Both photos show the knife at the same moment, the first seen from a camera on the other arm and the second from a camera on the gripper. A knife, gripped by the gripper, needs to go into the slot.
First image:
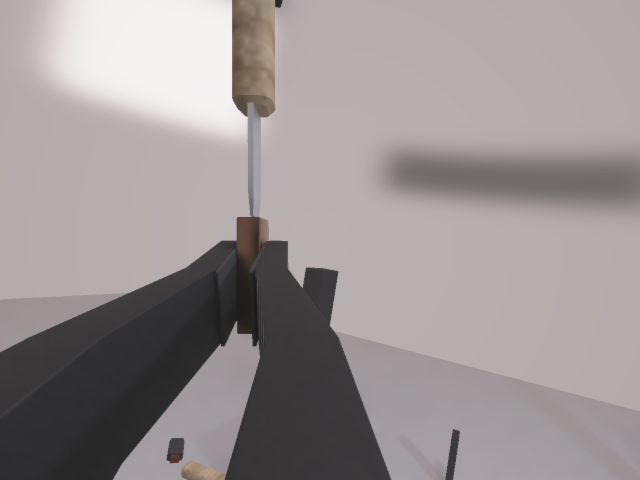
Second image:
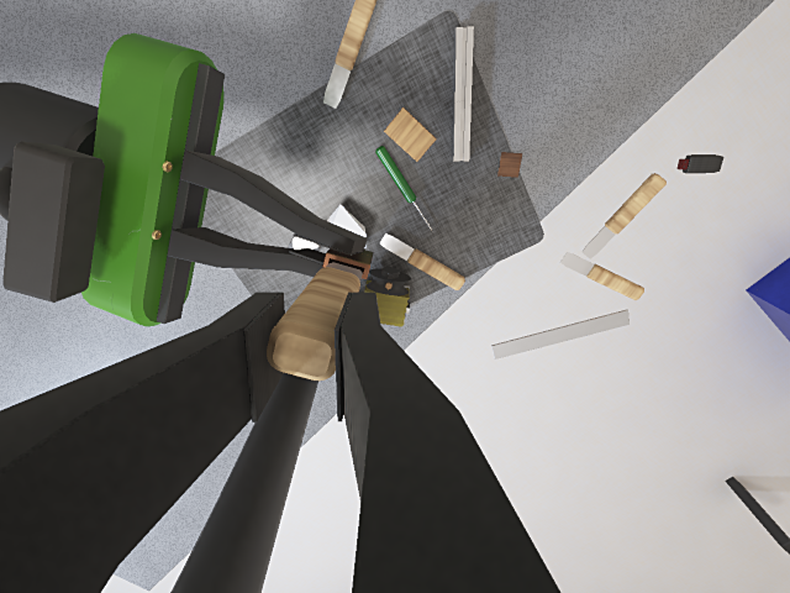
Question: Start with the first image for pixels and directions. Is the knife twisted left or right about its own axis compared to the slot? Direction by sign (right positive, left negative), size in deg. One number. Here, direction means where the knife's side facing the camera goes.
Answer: 0

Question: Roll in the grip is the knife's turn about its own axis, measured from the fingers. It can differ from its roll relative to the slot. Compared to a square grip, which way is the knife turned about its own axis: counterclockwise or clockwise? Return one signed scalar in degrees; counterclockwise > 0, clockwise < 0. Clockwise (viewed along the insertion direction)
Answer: -16

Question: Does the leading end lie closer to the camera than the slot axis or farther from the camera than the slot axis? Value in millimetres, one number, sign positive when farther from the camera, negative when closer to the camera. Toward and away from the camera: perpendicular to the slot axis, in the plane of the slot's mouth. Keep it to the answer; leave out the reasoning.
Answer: +0.2
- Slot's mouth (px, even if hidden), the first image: (253, 218)
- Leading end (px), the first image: (254, 217)
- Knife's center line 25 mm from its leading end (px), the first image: (254, 141)
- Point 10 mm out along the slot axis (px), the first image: (253, 188)
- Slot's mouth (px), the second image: (346, 266)
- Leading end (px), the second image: (346, 267)
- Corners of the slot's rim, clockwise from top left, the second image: (329, 258), (364, 268), (363, 274), (327, 264)
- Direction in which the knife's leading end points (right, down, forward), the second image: [-0.01, -0.26, 0.97]
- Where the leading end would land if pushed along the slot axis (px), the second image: (346, 266)
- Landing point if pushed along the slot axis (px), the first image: (254, 218)
